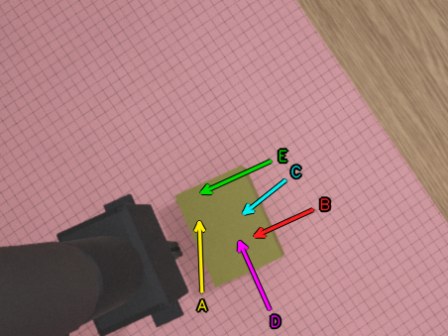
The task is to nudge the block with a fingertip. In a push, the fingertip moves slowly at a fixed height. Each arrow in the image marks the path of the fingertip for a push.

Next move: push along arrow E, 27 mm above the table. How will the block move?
It slides, and turns counterclockwise by about 35° (seen from above).
